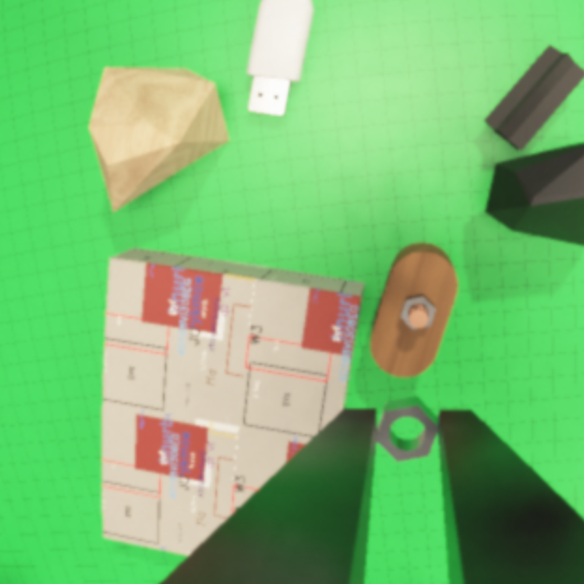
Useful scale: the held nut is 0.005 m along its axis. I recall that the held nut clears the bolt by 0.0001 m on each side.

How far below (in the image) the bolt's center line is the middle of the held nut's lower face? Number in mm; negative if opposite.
-2.9

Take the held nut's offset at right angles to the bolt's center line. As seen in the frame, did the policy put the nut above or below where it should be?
Above

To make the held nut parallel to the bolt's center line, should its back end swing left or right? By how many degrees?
0.0°

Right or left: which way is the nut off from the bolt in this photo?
It's off to the left.

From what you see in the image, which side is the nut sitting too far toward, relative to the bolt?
The left
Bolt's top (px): (418, 319)
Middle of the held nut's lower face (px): (407, 423)
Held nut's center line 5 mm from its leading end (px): (407, 434)
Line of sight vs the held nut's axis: 21.9°

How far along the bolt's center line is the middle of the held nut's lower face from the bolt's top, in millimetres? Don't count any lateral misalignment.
Can't tell exactly from nearly end-on: about 71 to 94 mm. A side view would settle it.
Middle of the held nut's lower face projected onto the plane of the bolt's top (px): (408, 309)
